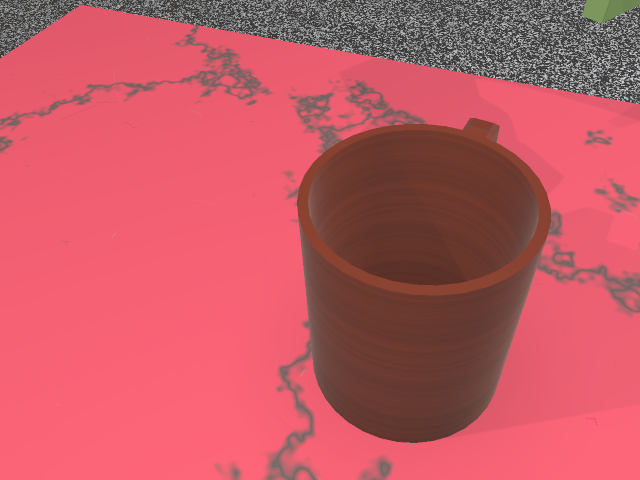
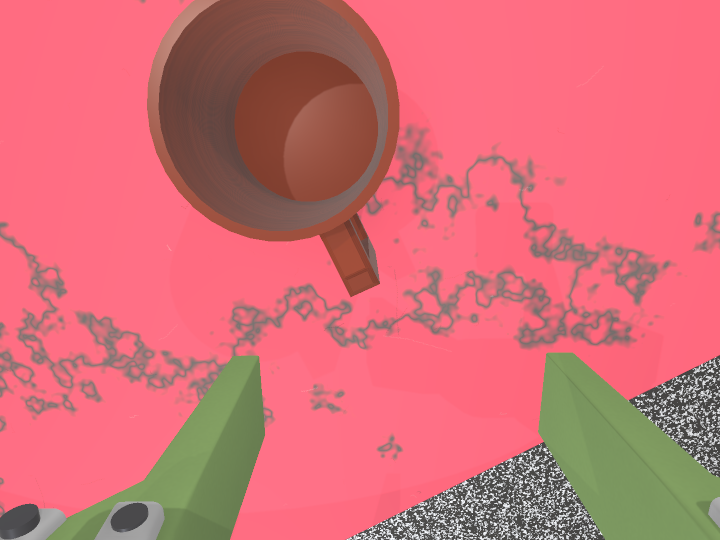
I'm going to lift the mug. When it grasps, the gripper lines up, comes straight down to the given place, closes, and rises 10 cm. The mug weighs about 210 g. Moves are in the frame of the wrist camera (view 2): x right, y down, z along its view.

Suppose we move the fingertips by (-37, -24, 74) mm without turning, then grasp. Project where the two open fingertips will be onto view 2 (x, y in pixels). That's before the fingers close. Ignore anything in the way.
(213, 292) and (385, 290)

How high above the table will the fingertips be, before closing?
51 mm

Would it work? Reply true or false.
true

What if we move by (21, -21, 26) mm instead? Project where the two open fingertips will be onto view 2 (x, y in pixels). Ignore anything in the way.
(344, 309) and (572, 306)

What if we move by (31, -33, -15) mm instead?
(385, 270) and (706, 266)

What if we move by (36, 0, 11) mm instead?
(397, 386) and (653, 383)
